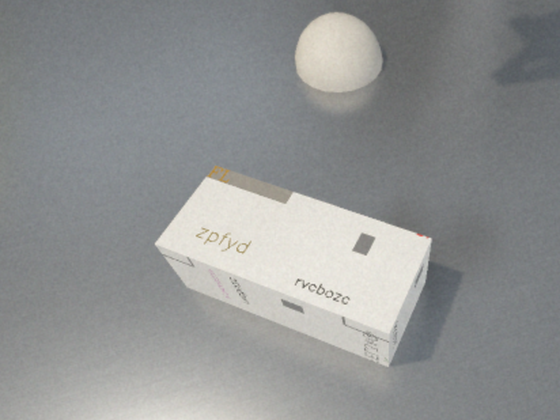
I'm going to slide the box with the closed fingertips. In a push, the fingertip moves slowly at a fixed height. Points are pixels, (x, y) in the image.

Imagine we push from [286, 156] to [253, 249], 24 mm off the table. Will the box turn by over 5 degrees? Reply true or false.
true
